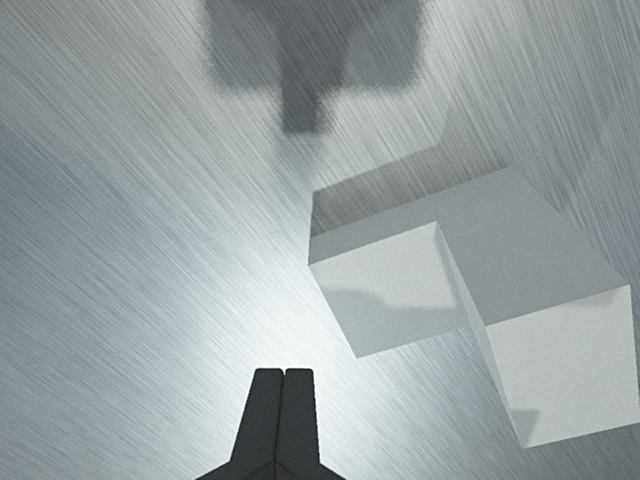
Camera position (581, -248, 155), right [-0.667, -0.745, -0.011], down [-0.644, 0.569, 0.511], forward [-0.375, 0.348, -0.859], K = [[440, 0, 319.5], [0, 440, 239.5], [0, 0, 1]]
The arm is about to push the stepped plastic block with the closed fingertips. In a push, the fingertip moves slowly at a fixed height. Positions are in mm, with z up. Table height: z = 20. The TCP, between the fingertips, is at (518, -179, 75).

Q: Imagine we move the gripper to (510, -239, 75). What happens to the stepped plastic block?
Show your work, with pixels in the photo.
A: The push goes from (285, 386) to (504, 284).
In the photo, it goes mostly right.
The center of mass is at (474, 288). Projected to the push's height, it's at (508, 359).
The push's line passes above the center of mass.
Pushing right, above the center of mass, turns it clockwise.
Answer: It slides, and turns clockwise by about 25° (seen from above).

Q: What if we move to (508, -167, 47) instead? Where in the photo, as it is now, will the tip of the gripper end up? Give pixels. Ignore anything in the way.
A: (288, 353)

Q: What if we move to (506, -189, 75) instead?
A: (344, 393)

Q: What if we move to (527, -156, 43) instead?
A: (226, 327)

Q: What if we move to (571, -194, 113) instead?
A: (66, 360)

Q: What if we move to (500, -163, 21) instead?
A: (300, 320)

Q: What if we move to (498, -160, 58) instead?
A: (291, 403)

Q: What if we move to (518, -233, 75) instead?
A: (461, 275)

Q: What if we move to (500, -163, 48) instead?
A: (296, 372)
